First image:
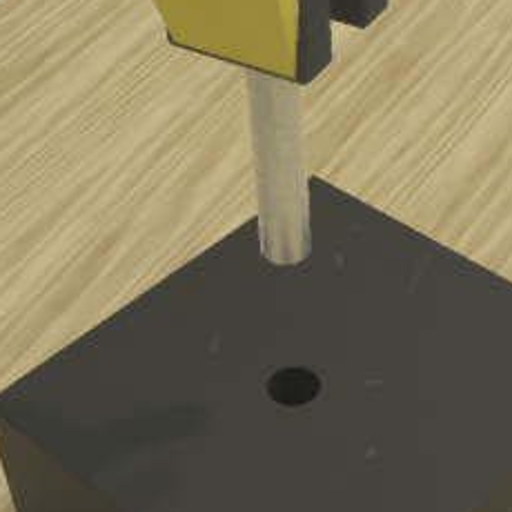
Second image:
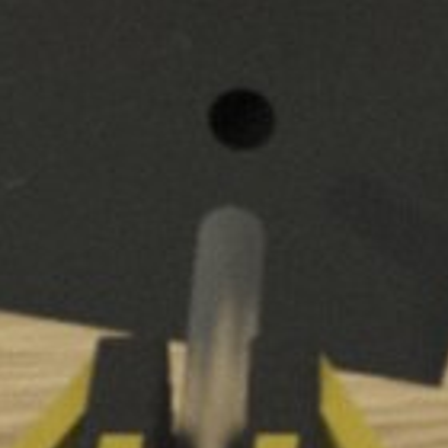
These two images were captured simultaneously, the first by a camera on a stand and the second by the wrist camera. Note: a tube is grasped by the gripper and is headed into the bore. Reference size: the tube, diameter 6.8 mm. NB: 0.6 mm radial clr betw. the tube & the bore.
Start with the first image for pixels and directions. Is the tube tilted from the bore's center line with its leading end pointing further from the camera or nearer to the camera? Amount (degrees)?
0°
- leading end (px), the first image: (285, 248)
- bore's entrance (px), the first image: (293, 386)
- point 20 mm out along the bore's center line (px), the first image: (285, 285)
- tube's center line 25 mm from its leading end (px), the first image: (274, 92)
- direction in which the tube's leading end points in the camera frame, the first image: [0.04, 0.71, 0.71]
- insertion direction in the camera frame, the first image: [0.04, 0.71, 0.71]
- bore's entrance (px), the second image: (241, 120)
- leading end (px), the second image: (231, 235)
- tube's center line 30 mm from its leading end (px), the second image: (216, 404)
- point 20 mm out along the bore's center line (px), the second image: (235, 206)
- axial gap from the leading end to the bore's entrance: 2.71 cm
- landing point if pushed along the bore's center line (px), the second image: (241, 115)
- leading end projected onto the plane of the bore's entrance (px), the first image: (297, 387)
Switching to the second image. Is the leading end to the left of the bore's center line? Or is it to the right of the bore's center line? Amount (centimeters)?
left, 0.01 cm
